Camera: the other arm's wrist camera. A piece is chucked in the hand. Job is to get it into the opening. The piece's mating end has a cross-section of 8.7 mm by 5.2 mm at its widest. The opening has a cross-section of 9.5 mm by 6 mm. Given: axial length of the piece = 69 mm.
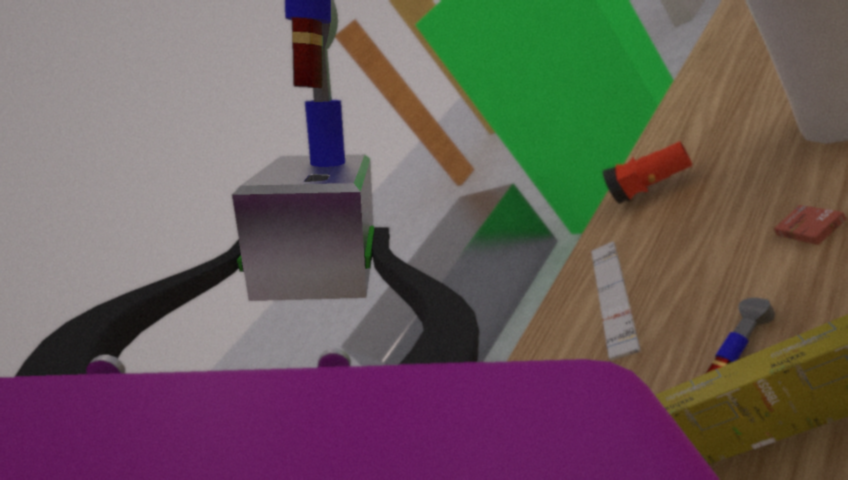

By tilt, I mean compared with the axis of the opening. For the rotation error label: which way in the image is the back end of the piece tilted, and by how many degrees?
Right, 4°
